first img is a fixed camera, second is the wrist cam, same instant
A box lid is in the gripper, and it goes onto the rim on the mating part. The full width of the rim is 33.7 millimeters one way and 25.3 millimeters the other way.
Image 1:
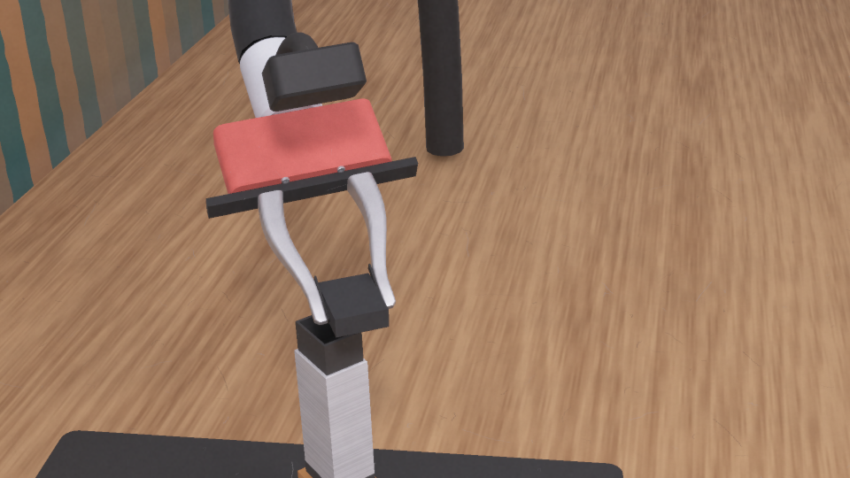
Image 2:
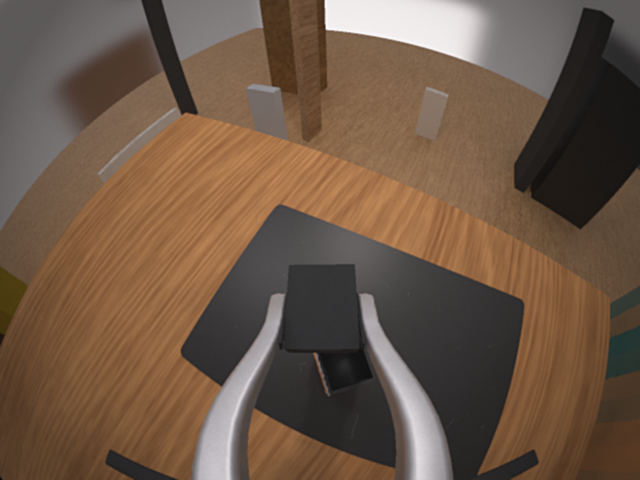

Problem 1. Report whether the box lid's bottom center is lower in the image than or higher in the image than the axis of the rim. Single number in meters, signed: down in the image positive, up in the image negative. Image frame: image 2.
-0.021
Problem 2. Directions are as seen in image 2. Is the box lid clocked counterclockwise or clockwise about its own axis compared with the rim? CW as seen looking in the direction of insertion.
Clockwise
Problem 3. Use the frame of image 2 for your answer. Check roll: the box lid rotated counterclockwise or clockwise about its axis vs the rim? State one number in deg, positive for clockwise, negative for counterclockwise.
16
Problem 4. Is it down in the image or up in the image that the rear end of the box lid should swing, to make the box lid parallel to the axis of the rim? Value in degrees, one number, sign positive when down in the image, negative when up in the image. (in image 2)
2
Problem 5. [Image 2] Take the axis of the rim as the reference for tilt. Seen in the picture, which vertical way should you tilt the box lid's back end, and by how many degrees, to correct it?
Down, 2°
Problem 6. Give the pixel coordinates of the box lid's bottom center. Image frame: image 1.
(353, 313)
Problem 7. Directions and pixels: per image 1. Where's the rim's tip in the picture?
(328, 326)
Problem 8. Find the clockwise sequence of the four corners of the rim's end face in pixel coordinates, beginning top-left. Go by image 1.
(295, 321), (331, 307), (361, 331), (324, 346)
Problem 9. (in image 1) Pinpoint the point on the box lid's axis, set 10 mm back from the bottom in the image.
(352, 298)
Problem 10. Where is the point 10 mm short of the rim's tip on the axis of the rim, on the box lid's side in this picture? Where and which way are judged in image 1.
(326, 312)
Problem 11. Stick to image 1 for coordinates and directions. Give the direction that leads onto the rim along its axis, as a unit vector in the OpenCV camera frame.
[0.03, 0.88, 0.48]
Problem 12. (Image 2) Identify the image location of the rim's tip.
(344, 358)
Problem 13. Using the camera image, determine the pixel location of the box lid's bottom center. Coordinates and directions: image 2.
(322, 312)
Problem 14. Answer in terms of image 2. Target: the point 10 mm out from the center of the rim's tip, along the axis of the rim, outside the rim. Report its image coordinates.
(345, 357)
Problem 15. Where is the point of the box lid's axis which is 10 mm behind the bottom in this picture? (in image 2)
(321, 306)
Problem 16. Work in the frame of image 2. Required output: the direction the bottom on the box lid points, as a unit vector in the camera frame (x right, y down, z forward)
[0.04, 0.58, 0.81]
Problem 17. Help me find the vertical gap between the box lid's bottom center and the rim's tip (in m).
0.019
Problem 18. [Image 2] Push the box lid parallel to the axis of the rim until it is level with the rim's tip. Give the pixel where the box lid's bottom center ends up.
(323, 321)
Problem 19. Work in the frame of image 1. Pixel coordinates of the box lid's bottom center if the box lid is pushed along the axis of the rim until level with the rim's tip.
(355, 341)
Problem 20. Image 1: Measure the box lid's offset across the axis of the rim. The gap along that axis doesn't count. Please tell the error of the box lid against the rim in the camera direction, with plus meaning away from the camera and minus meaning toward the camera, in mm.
-18 mm
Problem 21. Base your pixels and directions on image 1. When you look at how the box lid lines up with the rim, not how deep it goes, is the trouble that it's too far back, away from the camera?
No
